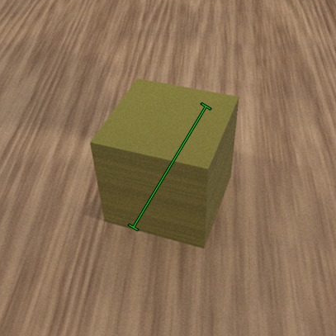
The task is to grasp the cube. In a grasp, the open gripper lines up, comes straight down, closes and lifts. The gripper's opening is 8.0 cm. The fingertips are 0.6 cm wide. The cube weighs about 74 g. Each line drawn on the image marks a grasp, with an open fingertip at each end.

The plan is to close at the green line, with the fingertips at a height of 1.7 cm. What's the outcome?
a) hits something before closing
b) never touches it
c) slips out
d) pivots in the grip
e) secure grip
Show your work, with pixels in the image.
Open fingertips: (133, 227) and (206, 106)
Way in: clear.
The fingers overlap it by 2.6 cm from their tips.
Width at the pads: 4.3 cm
Once gripped, the pads press on it head-on.
Weight: about 74 g
Center of mass: (169, 161), 0.1 cm horizontally from the middle of where it's gripped
The pads can hold that.
Answer: e
